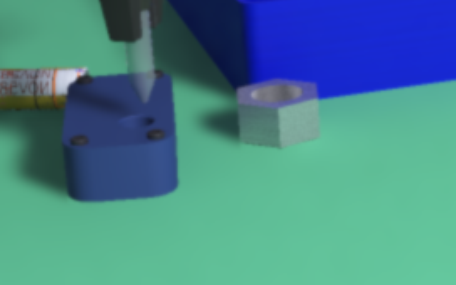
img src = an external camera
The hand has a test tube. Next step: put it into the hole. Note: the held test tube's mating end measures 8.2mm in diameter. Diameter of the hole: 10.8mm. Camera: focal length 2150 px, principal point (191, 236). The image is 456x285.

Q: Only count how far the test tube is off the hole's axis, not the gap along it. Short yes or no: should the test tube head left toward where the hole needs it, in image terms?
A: Yes
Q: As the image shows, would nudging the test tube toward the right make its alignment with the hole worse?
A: Yes
